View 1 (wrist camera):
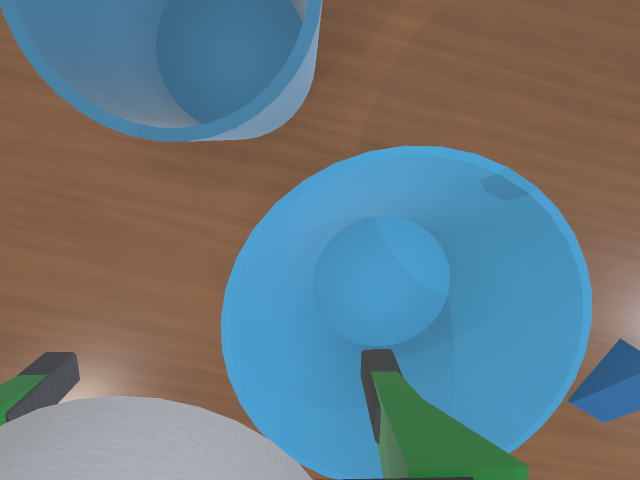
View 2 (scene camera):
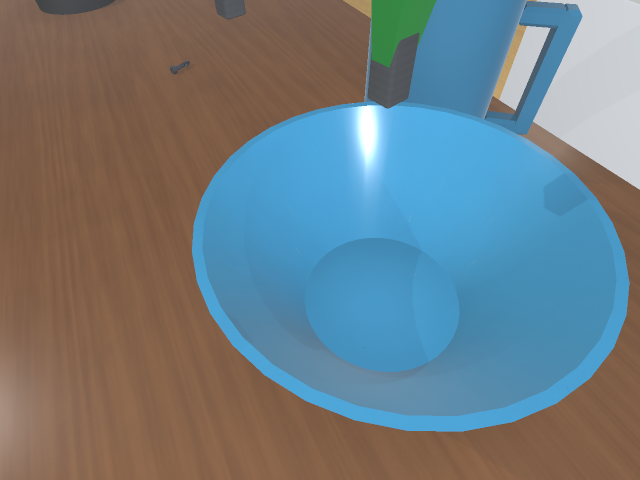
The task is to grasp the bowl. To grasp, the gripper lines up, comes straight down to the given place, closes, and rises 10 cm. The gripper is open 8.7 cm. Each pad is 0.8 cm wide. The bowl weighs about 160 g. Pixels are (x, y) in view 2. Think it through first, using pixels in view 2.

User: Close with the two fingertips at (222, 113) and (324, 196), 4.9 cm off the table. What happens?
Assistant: Way in: clear.
The fingers overlap it by 1.6 cm from their tips.
Width at the pads: 1.2 cm
Once gripped, the pads press on it about 15° from head-on.
Weight: about 160 g
Center of mass: (386, 266), 6.8 cm horizontally from the middle of where it's gripped
That's more twist than the pads can resist.
Answer: It swings in the fingers, since they grip too far from its center of mass.
